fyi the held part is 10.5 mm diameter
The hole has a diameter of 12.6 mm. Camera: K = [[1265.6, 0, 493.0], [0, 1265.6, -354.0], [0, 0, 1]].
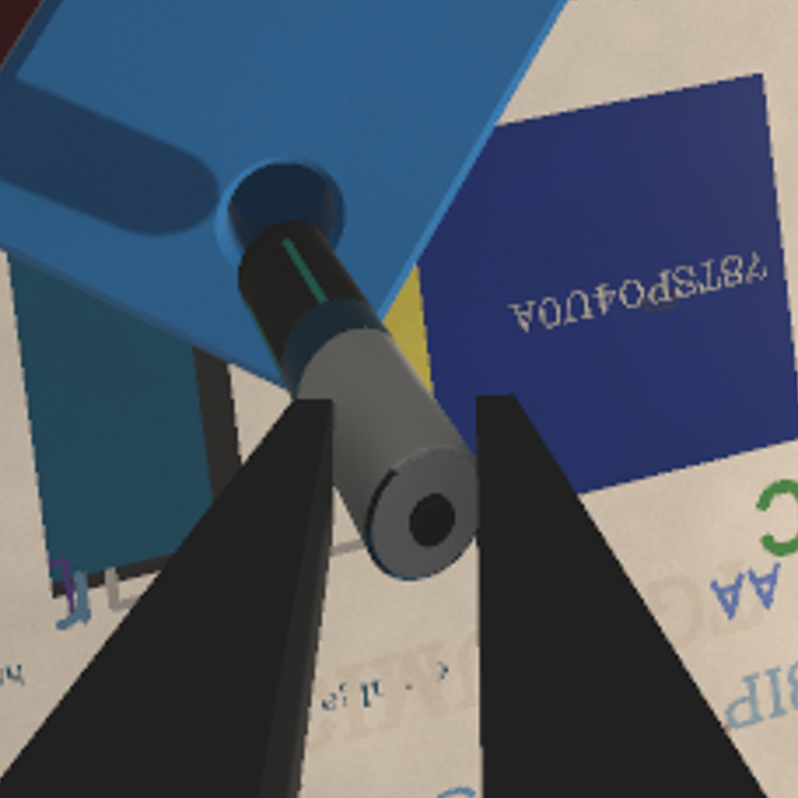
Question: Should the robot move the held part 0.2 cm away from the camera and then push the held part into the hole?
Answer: Not yet. That move goes the wrong way. Swing the held part's back end 14° left, pivoting on its tip. Shift the held part 0.2 cm toward the camera. Then slide it straight in.
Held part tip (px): (283, 267)
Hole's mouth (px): (281, 219)
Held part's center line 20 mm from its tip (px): (337, 359)
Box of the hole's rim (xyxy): [226, 166, 334, 273]
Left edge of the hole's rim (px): (226, 227)
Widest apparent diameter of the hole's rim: 113 px
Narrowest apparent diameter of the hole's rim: 103 px
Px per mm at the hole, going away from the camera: 8.5
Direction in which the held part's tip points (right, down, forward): [-0.41, 0.00, 0.91]
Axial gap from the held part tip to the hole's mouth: 0.8 cm
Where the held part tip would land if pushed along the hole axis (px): (281, 234)
